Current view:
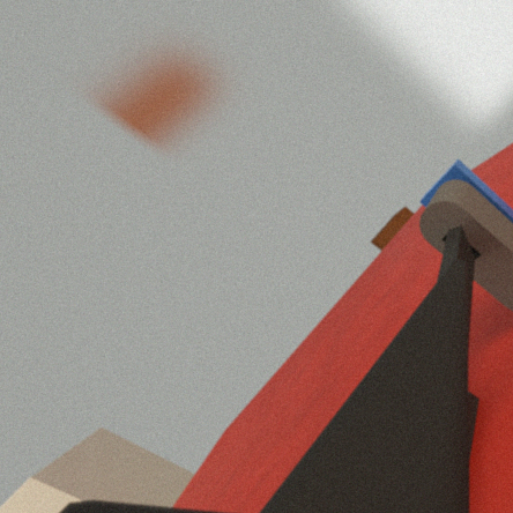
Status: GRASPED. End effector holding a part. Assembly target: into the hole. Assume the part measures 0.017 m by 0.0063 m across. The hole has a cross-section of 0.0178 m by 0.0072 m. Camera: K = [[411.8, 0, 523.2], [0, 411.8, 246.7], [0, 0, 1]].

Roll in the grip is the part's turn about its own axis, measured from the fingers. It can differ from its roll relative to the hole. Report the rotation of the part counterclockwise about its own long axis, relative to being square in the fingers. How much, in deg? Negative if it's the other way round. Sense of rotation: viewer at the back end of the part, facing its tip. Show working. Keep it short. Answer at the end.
Across its tip, its midline runs from (455, 246) to (468, 242)
Square in the fingers, that would run from (454, 243) to (469, 244)
So it's rolled about 26° counterclockwise
Answer: +26

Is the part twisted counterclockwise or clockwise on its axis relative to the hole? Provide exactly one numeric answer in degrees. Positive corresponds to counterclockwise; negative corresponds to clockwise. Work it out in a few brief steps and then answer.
Across its tip, its midline runs from (455, 246) to (468, 242)
Matched to the hole, that would run from (457, 248) to (466, 239)
So it's rolled about 28° clockwise
Answer: -28

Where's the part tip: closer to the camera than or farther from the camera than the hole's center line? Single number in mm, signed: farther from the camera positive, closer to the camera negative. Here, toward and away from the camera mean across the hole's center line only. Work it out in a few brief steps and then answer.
Tip at (461, 244), hole at (461, 247)
Gap along the axis ≈ 0.6 mm
Pushed straight in, it lands at (462, 243)
Its miss has a component of 3.7 px closer to the camera
Scale that way ≈ 1.99 px/mm
Offset = 3.7 / 1.99 = 1.9 mm
Answer: -1.9
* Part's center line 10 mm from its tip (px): (460, 253)
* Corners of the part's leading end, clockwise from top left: (448, 229), (462, 225), (475, 257), (461, 261)
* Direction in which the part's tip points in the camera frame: [-0.08, -0.43, 0.90]
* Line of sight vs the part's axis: 25 degrees
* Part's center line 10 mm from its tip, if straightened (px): (458, 253)
